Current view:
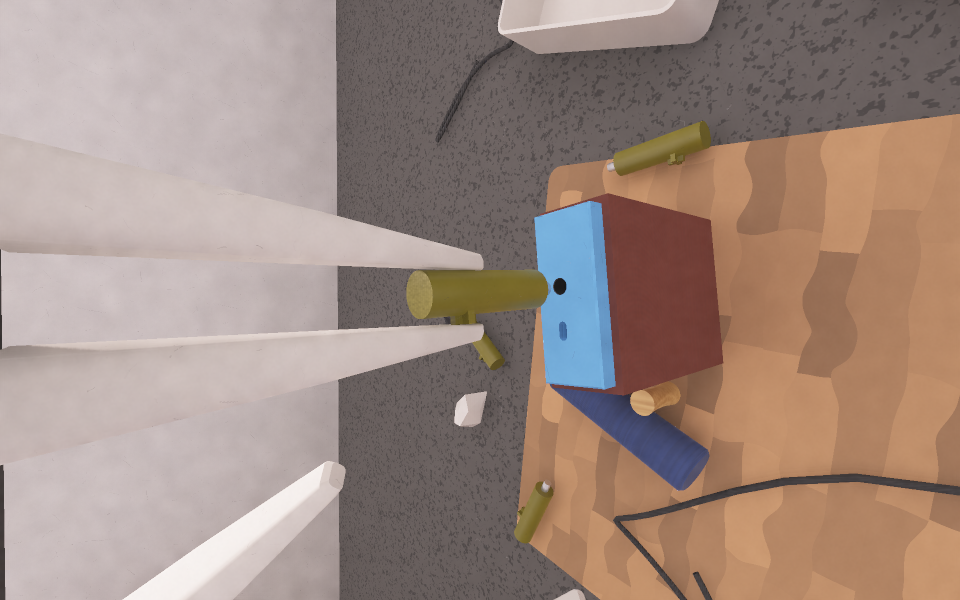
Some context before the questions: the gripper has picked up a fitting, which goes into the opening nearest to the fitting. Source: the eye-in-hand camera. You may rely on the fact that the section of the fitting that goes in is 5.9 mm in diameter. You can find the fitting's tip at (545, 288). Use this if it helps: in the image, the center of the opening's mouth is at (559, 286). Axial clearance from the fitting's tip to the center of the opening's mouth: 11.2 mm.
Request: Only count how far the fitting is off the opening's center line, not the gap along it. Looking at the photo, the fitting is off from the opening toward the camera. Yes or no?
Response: Yes
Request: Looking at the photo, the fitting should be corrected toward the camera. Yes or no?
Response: No
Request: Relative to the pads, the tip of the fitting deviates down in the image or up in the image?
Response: Up
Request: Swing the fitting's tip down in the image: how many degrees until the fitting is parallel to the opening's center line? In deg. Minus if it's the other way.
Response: +2
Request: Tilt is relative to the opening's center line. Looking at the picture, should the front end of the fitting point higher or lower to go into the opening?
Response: lower
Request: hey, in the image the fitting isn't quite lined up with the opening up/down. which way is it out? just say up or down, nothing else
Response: down
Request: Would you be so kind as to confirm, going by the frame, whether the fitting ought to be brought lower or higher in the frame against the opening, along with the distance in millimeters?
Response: Higher, 0.8 mm
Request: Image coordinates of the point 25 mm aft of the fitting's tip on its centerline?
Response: (500, 290)
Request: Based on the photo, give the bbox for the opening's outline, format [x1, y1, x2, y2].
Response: [553, 278, 566, 294]
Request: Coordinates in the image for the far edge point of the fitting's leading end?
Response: (540, 288)
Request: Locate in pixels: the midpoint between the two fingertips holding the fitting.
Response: (476, 297)
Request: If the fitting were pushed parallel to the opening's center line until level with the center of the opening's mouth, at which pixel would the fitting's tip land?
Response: (563, 288)
